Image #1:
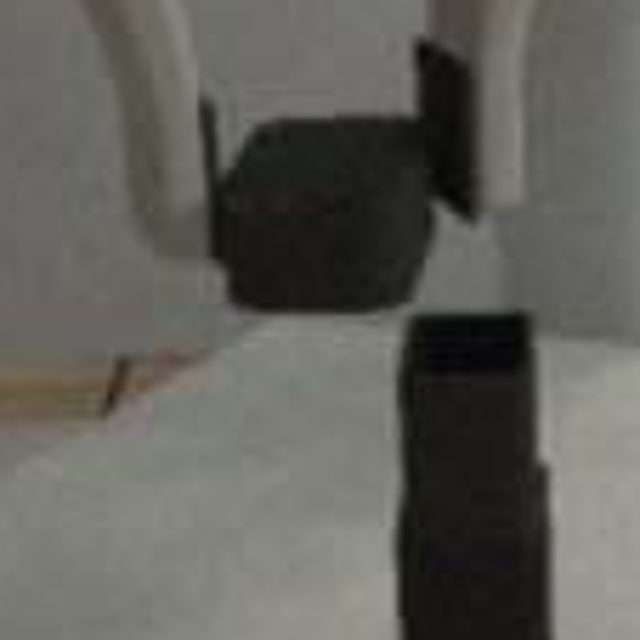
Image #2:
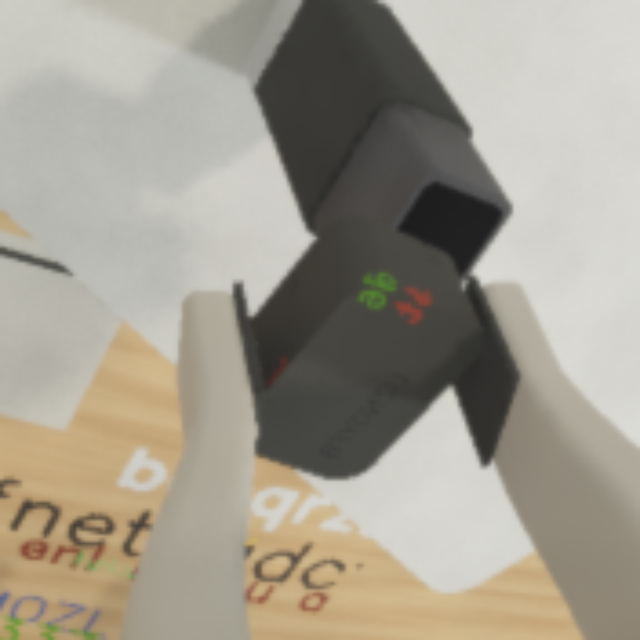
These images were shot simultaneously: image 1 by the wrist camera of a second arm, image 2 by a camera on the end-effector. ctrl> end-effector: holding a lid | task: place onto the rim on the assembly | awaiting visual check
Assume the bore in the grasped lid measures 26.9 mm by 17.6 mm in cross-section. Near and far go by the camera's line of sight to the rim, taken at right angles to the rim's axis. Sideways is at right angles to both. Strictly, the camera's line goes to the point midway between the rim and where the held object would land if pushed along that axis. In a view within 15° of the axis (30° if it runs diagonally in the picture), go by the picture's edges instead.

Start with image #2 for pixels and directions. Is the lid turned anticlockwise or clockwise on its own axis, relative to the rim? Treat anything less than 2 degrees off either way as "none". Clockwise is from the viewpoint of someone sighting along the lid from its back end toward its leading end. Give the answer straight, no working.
clockwise

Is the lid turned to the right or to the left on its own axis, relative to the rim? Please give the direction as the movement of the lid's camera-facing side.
right

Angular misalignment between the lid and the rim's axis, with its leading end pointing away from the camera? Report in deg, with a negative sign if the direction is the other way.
-2

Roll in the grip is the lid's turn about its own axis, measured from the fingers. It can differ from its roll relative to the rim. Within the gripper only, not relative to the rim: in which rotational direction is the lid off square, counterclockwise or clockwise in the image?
Clockwise

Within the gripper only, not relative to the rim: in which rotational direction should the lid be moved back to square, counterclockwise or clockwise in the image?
Counterclockwise

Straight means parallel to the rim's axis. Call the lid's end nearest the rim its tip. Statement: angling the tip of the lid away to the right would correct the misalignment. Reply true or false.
false

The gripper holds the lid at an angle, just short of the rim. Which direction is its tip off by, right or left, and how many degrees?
Right, 2 degrees
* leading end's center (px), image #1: (335, 266)
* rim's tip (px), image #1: (468, 344)
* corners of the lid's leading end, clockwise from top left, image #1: (270, 225), (440, 223), (409, 314), (220, 314)
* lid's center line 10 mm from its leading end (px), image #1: (330, 186)
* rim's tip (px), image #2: (427, 256)
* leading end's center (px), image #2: (337, 317)
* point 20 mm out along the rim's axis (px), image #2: (470, 344)
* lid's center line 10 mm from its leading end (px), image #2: (352, 368)
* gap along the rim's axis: 12.5 mm
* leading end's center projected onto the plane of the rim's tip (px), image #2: (317, 262)
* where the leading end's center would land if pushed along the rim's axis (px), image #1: (341, 365)
